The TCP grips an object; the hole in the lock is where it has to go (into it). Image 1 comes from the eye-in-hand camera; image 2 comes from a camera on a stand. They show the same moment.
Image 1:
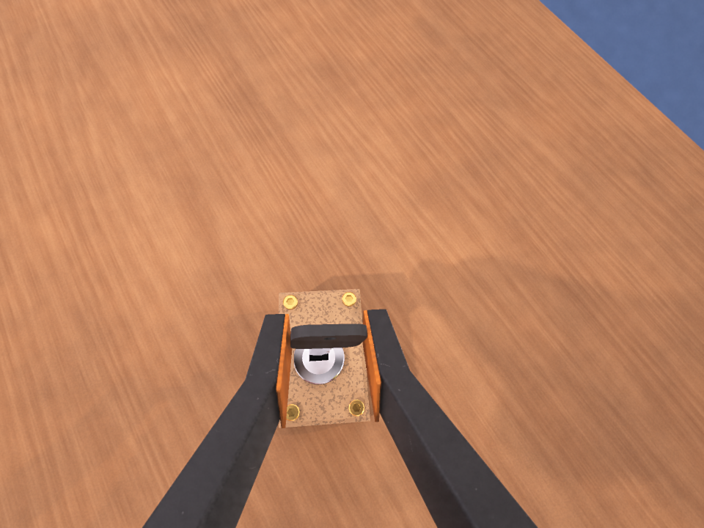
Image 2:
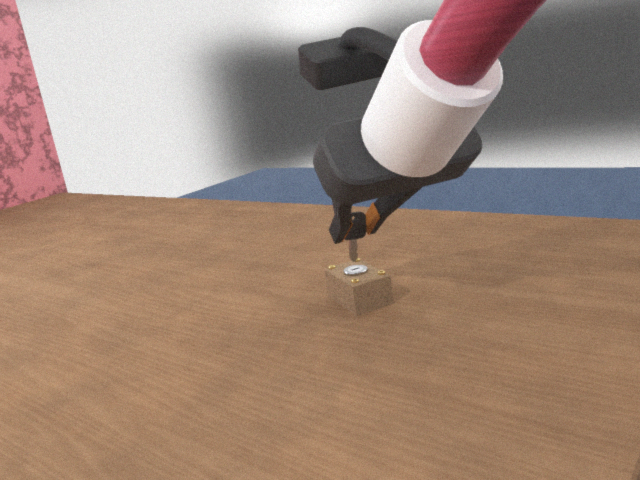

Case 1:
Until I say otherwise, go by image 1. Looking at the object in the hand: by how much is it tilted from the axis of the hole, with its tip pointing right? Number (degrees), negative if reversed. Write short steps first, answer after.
Tip at (318, 352)
30 mm back along its center line: (326, 338)
If it were straight, that would be at (315, 338)
The difference has a component of 10.6 px right
At about 2.99 px/mm, that's 10.6 / 2.99 = 3.5 mm
Its top leans asin(3.5 / 30) = 7° that way, so its tip points left
Answer: -7
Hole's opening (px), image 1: (318, 357)
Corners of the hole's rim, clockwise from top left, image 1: (308, 354), (328, 353), (328, 360), (309, 361)
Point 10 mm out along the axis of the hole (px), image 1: (318, 353)
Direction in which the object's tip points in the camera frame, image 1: [-0.17, 0.36, 0.92]
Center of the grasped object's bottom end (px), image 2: (353, 261)
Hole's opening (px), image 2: (355, 268)
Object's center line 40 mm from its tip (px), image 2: (353, 217)
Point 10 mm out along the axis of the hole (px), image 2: (354, 258)
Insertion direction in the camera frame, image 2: [0.14, 0.95, 0.29]
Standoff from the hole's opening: 7.0 mm
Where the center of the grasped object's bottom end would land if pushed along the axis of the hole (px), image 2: (354, 268)
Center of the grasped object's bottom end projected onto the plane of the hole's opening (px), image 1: (318, 354)

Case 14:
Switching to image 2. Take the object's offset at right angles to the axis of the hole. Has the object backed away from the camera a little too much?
Yes

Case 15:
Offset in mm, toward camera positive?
-1.0 mm
